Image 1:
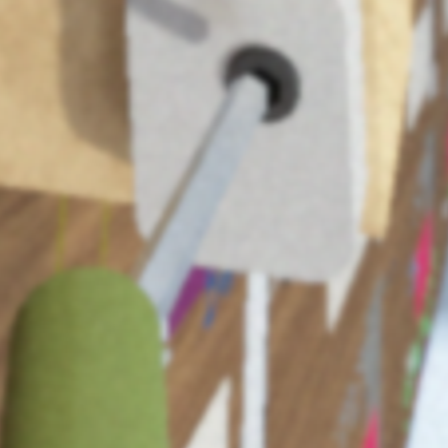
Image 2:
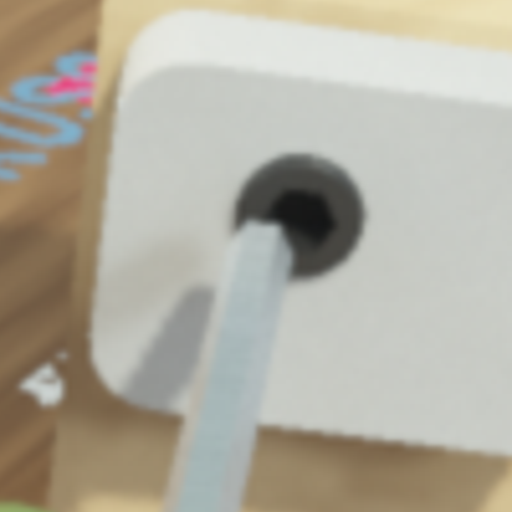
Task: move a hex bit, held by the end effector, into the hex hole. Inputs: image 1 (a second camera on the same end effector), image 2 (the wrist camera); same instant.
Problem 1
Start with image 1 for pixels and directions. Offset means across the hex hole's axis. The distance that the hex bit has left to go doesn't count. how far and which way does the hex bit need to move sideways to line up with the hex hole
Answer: 1.0 mm right
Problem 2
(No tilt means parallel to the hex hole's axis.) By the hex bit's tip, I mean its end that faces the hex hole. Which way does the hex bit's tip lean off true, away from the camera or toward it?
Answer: Away
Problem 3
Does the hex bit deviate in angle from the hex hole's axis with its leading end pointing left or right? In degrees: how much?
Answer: Right, 4.9°
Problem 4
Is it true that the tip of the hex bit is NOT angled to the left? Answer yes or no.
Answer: yes
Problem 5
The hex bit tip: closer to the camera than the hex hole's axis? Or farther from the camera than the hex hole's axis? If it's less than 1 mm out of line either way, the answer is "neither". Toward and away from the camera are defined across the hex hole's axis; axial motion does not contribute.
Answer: Closer
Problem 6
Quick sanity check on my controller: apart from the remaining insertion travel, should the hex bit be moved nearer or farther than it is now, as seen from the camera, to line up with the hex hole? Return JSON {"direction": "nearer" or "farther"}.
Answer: {"direction": "farther"}
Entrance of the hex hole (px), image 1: [261, 88]
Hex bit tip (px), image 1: [249, 94]
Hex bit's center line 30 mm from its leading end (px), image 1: [154, 281]
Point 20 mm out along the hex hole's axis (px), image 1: [220, 216]
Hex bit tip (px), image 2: [260, 248]
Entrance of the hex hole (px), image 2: [299, 221]
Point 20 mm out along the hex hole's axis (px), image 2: [299, 347]
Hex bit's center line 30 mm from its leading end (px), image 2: [207, 480]
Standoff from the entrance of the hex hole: 5.0 mm
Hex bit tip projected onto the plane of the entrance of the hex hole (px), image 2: [261, 219]
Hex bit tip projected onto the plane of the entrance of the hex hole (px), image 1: [258, 66]
